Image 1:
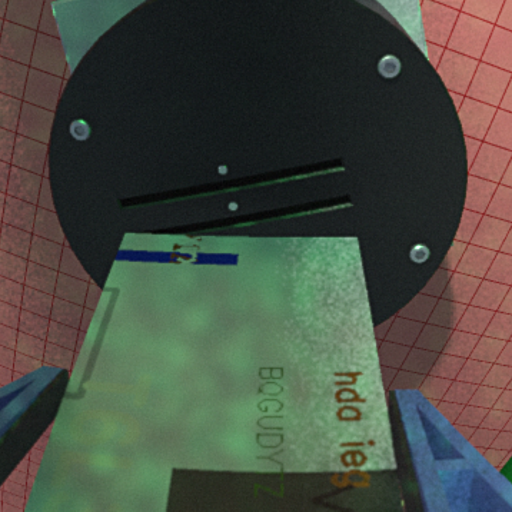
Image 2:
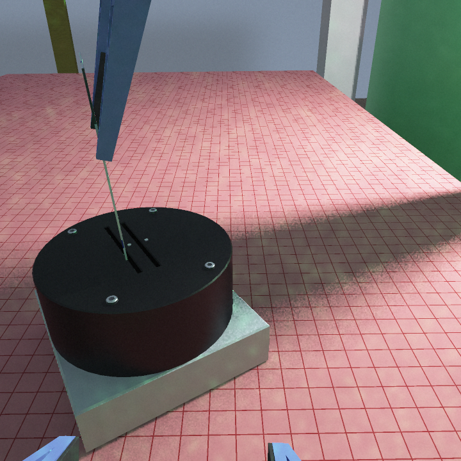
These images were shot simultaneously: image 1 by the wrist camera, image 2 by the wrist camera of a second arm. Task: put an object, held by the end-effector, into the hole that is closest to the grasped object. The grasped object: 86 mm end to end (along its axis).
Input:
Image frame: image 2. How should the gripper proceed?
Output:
Tilt the object's tail end 3° right, pivoting on its tip. Turn it 13° counterclockwise, as seen from its tail end. Shift the object 0.8 mm left and 1.3 mm farther from the camera. Then guide it straight in.
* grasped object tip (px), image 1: (239, 238)
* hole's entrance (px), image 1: (237, 221)
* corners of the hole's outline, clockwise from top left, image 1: (132, 235), (347, 196), (348, 204), (134, 242)
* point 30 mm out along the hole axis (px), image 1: (226, 292)
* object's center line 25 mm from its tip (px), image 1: (232, 307)
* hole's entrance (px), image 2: (121, 247)
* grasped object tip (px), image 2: (120, 233)
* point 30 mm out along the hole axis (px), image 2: (113, 196)
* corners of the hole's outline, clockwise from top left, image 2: (104, 227), (108, 226), (141, 271), (137, 272)
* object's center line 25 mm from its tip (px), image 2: (111, 190)
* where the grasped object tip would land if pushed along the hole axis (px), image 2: (123, 248)
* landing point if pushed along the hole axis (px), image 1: (242, 218)
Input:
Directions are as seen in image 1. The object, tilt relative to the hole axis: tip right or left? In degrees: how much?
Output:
1° left
